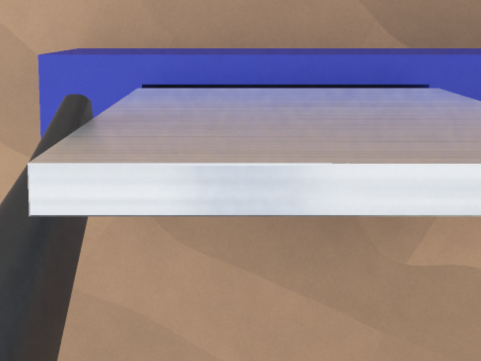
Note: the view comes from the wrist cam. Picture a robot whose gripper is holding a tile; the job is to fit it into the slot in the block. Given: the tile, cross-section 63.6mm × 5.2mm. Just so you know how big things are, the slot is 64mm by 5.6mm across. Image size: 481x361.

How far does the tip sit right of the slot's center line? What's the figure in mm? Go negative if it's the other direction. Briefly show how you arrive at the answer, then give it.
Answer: Tip at (287, 100), slot at (285, 96)
Gap along the axis ≈ 9.2 mm
Pushed straight in, it lands at (284, 96)
Its miss has a component of 0.6 px left
Scale that way ≈ 4.48 px/mm
Offset = 0.6 / 4.48 = 0.1 mm
=> -0.1
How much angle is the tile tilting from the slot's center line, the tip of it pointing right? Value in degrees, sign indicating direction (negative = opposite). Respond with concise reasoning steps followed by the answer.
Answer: Tip at (287, 100)
50 mm back along its center line: (310, 130)
If it were straight, that would be at (310, 130)
The difference has a component of 0.4 px left
At about 6.55 px/mm, that's 0.4 / 6.55 = 0.1 mm
Its tail end leans asin(0.1 / 50) = 0° that way
=> 0
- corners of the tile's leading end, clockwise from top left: (137, 88), (438, 88), (437, 112), (138, 112)
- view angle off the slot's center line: 6 degrees
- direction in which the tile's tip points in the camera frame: [0.00, -0.14, 0.99]
